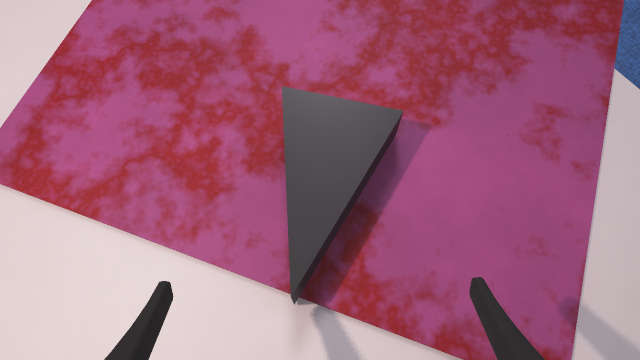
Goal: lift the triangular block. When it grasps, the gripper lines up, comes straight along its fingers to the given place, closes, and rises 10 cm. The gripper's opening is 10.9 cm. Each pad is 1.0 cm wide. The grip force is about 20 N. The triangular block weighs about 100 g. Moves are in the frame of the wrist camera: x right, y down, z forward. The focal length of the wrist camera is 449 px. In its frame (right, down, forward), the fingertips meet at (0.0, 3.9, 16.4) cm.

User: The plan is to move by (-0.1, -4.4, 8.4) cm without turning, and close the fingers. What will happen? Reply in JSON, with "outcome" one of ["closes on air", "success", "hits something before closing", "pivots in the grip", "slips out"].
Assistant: {"outcome": "success"}
